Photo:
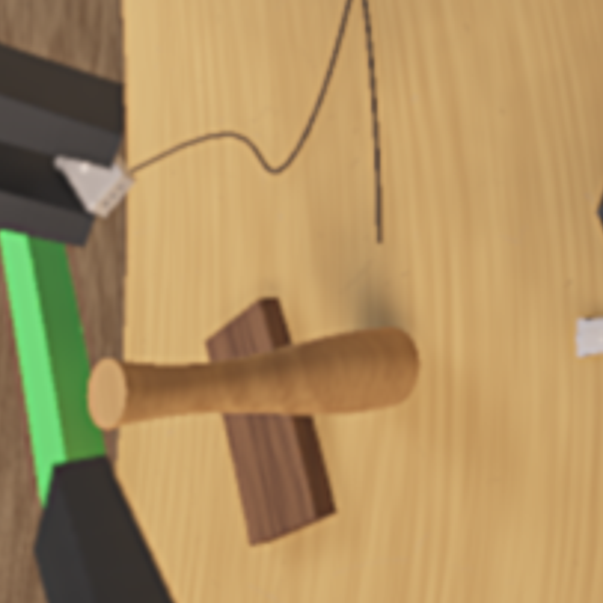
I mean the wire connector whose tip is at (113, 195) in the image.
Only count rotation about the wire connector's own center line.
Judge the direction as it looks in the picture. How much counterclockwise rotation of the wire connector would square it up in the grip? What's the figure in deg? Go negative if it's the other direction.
26
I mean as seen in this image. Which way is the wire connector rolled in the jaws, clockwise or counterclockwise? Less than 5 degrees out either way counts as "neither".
clockwise
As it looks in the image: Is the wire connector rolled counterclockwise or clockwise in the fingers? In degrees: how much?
clockwise, 26 degrees
